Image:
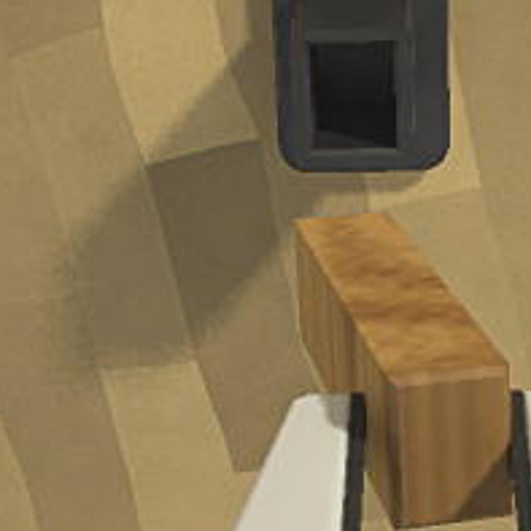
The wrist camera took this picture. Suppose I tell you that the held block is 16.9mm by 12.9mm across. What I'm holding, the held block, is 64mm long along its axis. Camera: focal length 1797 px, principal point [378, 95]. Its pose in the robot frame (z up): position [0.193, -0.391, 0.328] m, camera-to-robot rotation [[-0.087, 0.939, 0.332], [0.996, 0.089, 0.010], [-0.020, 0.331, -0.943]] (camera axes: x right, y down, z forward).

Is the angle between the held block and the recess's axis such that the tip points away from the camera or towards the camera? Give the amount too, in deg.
9 degrees away
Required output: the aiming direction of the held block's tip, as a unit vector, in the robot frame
[0.16, -0.20, -0.97]
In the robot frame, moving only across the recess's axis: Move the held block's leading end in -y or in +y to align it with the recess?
-y
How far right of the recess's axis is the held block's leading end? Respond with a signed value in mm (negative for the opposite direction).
+1
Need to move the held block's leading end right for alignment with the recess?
No
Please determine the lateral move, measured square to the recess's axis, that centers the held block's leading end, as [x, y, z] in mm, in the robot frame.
[-10.3, -0.9, 0.0]
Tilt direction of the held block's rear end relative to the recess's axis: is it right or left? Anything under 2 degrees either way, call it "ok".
Right
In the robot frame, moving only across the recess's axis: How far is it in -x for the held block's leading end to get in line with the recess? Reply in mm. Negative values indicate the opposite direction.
+10
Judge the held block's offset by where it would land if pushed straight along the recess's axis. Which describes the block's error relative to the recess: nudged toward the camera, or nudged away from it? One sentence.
It's nudged away from the camera.
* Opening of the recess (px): [352, 99]
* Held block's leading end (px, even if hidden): [342, 273]
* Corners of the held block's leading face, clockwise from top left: [299, 223], [380, 216], [384, 321], [305, 329]
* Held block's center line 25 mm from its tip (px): [378, 330]
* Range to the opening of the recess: 28.5 cm
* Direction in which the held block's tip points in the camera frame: [-0.20, -0.19, 0.96]
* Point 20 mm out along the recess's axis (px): [348, 144]
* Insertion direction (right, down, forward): [0.02, -0.33, 0.94]
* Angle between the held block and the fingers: 15 degrees
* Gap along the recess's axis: 43 mm
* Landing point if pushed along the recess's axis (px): [352, 159]
